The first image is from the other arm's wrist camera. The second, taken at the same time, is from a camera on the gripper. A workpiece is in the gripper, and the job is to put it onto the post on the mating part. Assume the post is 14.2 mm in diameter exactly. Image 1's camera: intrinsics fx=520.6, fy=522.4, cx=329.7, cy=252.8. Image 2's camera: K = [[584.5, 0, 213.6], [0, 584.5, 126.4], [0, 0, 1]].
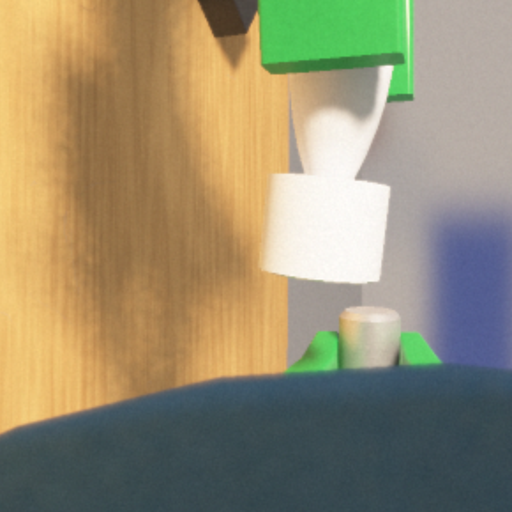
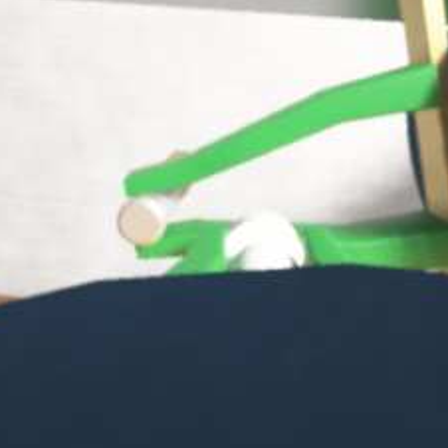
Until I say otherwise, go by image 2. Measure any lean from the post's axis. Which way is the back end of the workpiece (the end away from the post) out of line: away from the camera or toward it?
Toward it
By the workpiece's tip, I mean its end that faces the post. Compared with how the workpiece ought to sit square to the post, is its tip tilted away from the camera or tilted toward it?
Away from the camera
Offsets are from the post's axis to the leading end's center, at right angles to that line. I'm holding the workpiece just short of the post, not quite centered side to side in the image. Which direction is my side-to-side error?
Rightward.
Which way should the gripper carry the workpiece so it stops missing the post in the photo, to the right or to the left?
It should carry it to the left.
